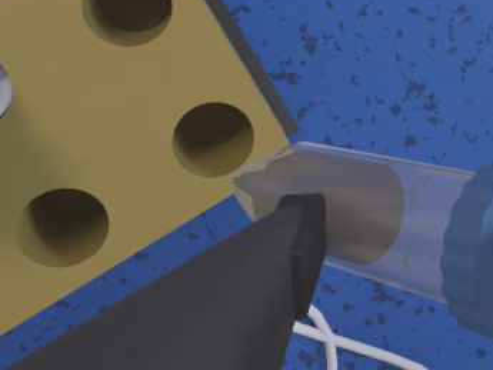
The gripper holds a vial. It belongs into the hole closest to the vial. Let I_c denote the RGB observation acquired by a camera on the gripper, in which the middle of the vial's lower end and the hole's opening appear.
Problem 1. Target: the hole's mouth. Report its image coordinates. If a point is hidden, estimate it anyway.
(214, 140)

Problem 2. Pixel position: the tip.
(239, 180)

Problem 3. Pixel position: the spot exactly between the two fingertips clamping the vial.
(440, 215)

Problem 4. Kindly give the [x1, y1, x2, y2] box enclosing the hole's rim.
[172, 102, 253, 177]

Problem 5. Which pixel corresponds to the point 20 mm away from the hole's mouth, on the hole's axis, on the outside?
(216, 156)

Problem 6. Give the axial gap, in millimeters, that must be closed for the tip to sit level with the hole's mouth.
62.1 mm

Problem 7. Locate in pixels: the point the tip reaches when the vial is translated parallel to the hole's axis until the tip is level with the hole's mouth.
(226, 123)

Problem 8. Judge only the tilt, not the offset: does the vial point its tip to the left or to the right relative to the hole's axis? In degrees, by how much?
left, 32.2 degrees

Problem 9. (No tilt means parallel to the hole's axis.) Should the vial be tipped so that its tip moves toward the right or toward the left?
Its tip should move toward the right.

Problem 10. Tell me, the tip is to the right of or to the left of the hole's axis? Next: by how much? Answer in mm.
right, 5.1 mm

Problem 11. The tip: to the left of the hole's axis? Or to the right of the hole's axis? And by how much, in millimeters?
right, 5.1 mm

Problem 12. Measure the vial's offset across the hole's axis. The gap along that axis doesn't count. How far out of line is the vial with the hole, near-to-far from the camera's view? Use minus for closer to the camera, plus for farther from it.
-5.0 mm

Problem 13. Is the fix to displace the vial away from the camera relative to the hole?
Yes

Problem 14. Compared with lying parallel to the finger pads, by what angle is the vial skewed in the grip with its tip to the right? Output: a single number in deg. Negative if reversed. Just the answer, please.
-51.0

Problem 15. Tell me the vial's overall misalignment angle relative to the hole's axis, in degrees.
32.2 degrees
